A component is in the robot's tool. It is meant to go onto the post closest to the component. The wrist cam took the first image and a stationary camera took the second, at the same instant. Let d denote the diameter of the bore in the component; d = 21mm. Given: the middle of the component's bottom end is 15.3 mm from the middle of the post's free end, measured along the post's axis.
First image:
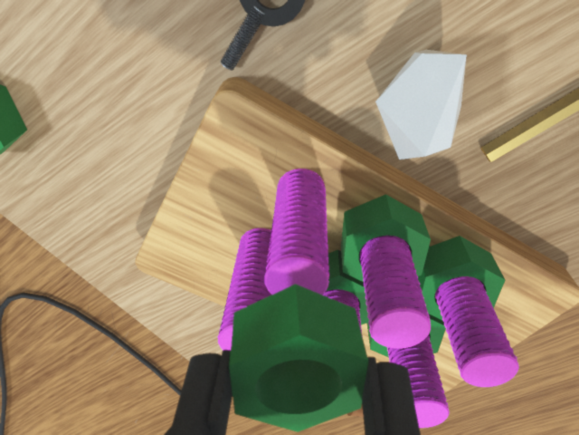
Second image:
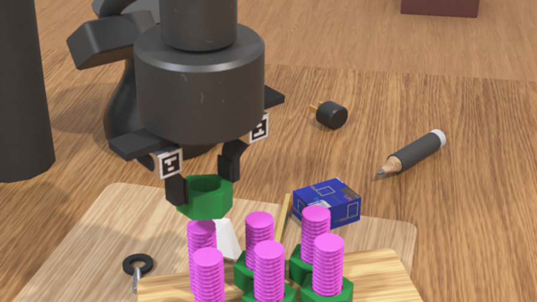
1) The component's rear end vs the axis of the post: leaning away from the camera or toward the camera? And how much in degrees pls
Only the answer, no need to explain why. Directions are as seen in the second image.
away, 6 degrees
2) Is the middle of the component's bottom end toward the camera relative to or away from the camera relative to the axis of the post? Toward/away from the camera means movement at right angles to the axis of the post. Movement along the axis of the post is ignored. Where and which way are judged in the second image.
toward
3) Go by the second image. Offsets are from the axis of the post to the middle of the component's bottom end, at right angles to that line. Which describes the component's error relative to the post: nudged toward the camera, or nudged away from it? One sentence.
It's nudged toward the camera.
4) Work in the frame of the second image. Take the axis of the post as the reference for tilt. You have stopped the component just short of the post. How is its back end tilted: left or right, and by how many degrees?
Right, 3°
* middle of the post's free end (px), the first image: [296, 282]
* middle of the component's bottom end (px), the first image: [294, 334]
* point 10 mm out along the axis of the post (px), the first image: [295, 308]
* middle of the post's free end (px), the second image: [201, 224]
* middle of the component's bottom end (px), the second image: [204, 208]
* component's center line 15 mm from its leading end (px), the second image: [204, 187]
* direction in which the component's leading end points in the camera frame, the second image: [-0.04, 0.92, 0.39]
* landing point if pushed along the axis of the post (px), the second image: [205, 227]
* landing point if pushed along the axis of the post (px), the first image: [296, 293]
